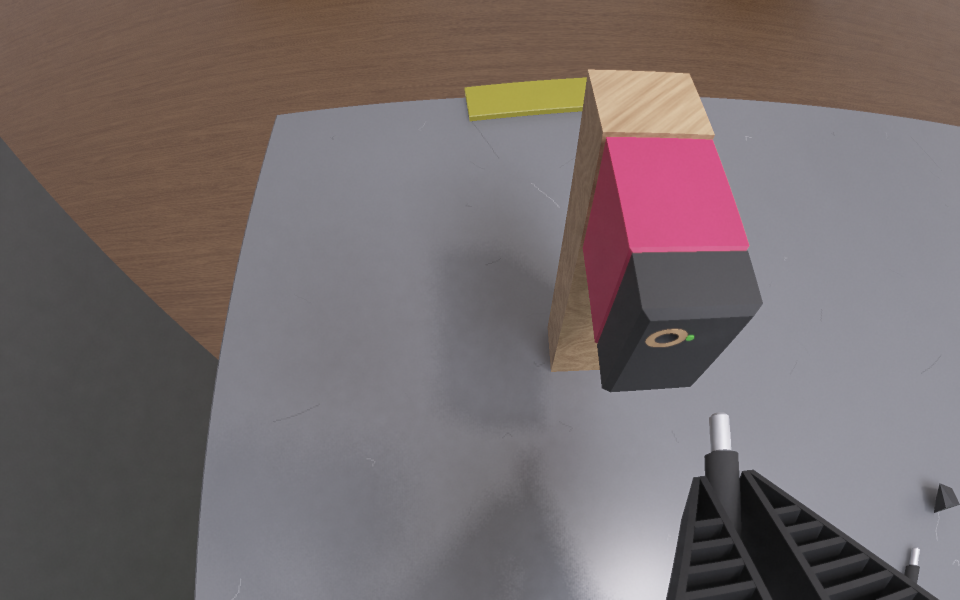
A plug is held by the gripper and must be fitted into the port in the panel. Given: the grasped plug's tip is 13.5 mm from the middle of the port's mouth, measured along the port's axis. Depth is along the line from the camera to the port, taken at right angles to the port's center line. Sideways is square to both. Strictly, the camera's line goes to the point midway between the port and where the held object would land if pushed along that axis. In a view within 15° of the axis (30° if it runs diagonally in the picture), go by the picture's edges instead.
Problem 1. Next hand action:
Swing the plug's back end 5.1 degrees to the right and 4.3 degrees away from the viewer, pivoting on its tip. Move the plug 9.5 mm to the left and 26.9 mm toward the viewer. Then push it straight in.
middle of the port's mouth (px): [666, 338]
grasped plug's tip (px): [718, 414]
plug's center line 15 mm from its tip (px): [721, 470]
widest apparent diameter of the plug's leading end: 14 px
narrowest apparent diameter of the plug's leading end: 4 px
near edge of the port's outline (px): [665, 333]
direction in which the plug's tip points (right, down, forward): [0.10, -0.85, 0.51]
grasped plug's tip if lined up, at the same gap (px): [675, 394]
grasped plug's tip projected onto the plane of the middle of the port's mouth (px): [710, 367]
